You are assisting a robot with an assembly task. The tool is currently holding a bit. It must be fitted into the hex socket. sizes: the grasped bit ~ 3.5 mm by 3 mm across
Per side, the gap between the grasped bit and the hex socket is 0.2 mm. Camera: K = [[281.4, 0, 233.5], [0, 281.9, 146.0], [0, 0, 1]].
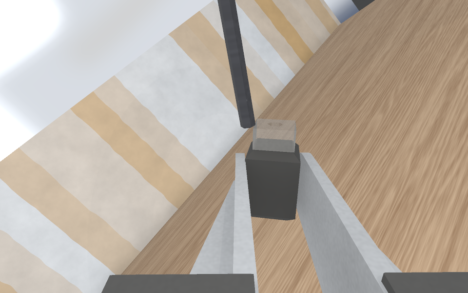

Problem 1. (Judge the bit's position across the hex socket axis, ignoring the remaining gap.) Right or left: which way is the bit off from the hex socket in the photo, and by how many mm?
Left, 6.3 mm

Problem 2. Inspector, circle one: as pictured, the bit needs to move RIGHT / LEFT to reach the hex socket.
Right

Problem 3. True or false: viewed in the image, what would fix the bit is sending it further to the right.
True

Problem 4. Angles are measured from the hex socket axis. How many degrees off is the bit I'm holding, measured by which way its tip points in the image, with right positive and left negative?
11°

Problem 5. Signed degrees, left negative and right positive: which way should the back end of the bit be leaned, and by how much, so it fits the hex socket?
+11°

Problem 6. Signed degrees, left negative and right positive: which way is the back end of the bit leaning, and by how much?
-11°

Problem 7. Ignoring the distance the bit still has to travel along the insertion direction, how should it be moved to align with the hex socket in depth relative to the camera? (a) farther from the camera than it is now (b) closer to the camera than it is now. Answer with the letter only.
a
